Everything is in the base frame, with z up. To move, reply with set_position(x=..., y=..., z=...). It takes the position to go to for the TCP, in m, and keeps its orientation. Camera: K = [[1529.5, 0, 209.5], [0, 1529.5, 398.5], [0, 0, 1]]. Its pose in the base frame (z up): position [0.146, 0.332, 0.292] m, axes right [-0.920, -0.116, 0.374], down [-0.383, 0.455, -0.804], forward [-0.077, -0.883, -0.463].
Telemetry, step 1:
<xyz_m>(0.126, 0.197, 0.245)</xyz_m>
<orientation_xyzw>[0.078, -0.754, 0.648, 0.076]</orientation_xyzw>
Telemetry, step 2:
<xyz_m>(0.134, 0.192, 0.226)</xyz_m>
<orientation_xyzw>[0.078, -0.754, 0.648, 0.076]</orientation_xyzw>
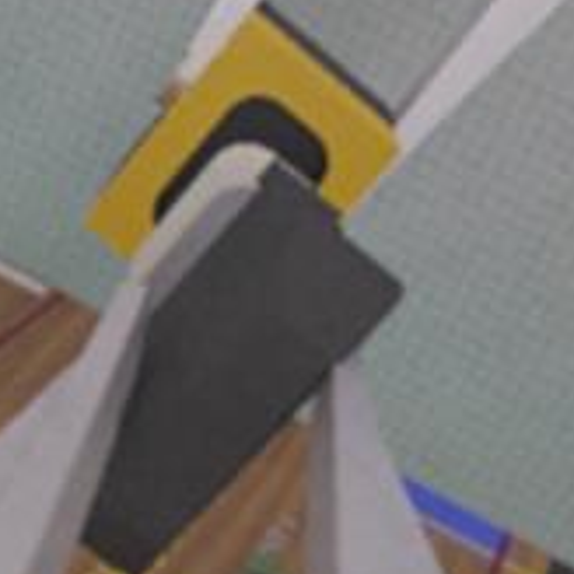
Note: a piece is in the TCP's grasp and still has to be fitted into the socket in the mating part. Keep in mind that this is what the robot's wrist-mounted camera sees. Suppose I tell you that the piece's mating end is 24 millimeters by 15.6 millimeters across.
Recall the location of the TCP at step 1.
(0.126, 0.197, 0.245)

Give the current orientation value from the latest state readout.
[0.078, -0.754, 0.648, 0.076]

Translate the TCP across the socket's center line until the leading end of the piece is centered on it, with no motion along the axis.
set_position(x=0.134, y=0.192, z=0.228)

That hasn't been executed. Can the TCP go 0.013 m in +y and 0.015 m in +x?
set_position(x=0.149, y=0.205, z=0.226)
